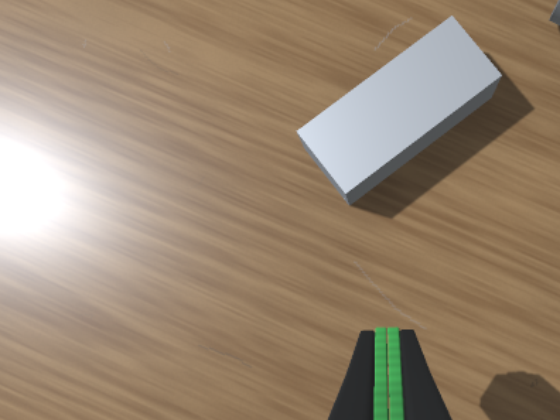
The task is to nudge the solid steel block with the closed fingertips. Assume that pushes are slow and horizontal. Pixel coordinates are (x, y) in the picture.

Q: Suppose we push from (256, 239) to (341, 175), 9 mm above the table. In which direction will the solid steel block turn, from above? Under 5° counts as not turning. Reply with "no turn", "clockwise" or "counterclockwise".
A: no turn
